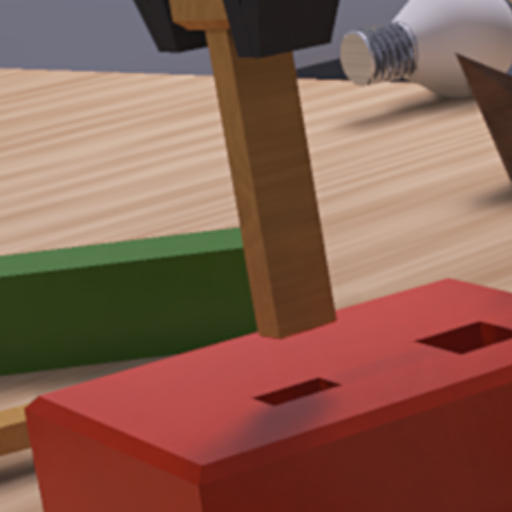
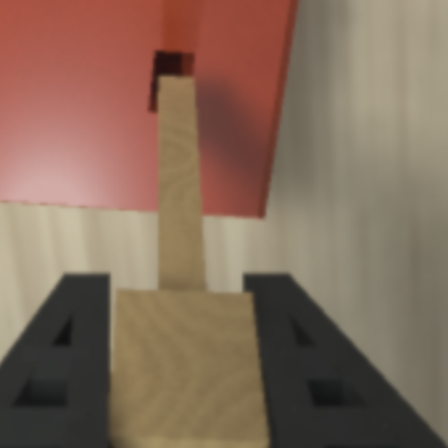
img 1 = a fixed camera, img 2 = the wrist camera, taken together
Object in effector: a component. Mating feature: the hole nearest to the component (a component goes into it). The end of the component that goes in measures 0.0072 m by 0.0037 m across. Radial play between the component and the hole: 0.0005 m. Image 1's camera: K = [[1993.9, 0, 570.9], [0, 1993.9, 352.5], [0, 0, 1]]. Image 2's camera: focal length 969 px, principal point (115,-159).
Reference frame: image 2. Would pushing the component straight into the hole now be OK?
No. Swing the component's tail end 2° right, pivoting on its leading end. Turn it 5° clockwise, as seen from its tail end. Move the component 1.2 mm farther from the camera. Then slide it straight in.
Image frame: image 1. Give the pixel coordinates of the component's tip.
(298,329)
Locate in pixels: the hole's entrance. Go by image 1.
(297,391)
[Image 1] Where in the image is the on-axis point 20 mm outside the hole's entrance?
(268,200)
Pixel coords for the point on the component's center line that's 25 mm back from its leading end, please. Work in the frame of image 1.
(256,85)
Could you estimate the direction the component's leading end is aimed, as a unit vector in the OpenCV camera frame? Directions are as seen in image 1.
[0.13, 0.96, 0.25]
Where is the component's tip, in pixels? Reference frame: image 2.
(175,105)
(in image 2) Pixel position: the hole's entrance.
(171,83)
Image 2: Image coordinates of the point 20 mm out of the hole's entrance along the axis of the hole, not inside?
(182,198)
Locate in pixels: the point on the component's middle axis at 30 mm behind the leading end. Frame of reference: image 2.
(181,322)
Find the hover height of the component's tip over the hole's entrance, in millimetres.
6.3 mm
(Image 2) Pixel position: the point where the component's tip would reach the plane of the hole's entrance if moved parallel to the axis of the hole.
(172,73)
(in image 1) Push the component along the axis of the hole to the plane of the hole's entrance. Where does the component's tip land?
(307,388)
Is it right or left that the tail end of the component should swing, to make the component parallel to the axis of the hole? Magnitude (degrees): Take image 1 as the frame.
right, 1°
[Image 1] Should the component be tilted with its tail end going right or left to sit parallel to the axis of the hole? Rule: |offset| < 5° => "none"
none
